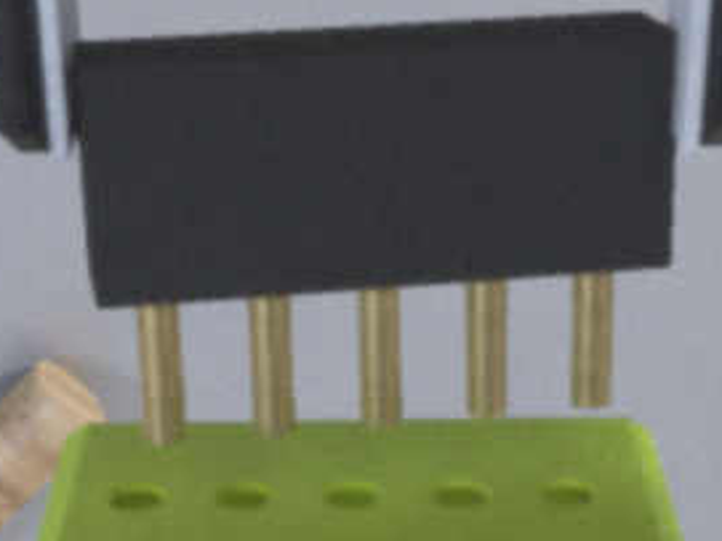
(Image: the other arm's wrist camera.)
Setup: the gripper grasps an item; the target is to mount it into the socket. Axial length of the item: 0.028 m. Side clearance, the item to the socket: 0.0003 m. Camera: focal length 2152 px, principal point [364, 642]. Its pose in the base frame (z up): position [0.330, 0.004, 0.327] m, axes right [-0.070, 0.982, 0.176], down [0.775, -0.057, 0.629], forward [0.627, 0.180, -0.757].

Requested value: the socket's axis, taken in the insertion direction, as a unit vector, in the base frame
[0.98, 0.05, 0.18]
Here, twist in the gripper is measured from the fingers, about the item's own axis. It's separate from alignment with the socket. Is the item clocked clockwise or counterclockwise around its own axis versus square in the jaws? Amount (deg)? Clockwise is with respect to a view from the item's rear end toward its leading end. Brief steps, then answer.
Across its leading end, its midline runs from [145, 439] to [609, 400]
Square in the fingers, that would run from [145, 425] to [617, 413]
So it's rolled about 10° counterclockwise
So: 10 degrees counterclockwise
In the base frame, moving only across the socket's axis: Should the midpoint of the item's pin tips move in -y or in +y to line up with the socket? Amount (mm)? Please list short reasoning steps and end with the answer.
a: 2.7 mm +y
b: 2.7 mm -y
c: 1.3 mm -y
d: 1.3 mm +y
Move right ≈ -2.3 mm, along [-0.08, 0.98, 0.17]
Move away from the camera ≈ -2.6 mm, along [0.16, 0.18, -0.97]
y: -2.3 × 0.98 + -2.6 × 0.18 = -2.7 mm
So: b
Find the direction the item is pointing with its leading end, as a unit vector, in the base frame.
[0.97, 0.05, 0.25]
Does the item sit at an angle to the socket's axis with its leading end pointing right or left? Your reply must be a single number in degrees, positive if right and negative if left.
1
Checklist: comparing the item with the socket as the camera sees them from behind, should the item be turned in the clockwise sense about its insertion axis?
Yes
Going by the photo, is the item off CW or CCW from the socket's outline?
It's off 10° CCW.
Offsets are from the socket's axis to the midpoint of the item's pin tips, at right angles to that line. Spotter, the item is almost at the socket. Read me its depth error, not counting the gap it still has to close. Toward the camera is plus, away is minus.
-2.6 mm
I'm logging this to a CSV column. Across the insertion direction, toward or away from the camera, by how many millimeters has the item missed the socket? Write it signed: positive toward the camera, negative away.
-2.6
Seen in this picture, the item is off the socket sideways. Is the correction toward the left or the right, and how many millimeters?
Toward the left, 2.3 mm
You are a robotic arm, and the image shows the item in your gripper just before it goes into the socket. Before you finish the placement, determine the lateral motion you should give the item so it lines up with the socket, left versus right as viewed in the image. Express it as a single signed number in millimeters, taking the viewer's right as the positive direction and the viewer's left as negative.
-2.3 mm
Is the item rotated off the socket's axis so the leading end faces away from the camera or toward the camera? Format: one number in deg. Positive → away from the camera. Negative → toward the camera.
-4
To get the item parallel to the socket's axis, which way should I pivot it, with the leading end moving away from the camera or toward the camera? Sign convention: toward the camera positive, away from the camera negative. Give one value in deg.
-4
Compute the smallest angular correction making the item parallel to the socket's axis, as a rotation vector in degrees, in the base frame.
[0, 4, 0]
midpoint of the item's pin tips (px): [381, 419]
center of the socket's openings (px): [351, 494]
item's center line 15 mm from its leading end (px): [377, 219]
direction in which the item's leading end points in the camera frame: [0.02, 0.90, 0.43]
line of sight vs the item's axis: 71 degrees
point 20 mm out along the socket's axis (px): [347, 234]
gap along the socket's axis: 4.8 mm
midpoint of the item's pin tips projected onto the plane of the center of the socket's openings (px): [381, 478]
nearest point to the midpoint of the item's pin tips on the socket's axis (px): [350, 434]
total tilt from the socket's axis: 4 degrees
